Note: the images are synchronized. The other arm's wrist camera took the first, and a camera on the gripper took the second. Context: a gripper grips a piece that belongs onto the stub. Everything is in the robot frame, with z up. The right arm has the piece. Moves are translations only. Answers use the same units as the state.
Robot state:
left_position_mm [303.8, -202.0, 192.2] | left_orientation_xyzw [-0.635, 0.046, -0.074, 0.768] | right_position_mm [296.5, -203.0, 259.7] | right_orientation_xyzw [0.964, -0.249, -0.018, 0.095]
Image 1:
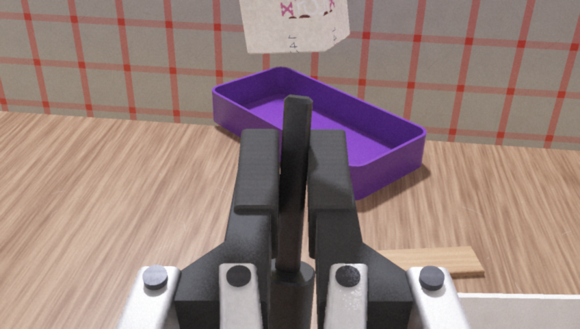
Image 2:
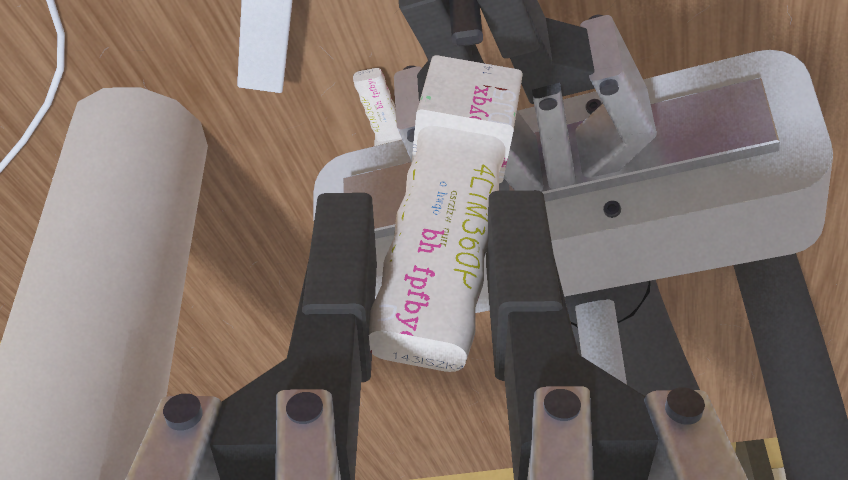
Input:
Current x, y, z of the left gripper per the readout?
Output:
[303.8, -202.0, 192.2]
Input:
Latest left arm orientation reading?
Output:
[-0.635, 0.046, -0.074, 0.768]
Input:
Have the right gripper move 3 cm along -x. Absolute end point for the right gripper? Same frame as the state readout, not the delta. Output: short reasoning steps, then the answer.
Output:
Now at [296.5, -203.0, 259.7]
Move by [-30.0, 0.0, 0.0]
x: 296.5 - 30.0 = 266.5
y: -203.0 + 0.0 = -203.0
z: 259.7 + 0.0 = 259.7
Answer: [266.5, -203.0, 259.7]
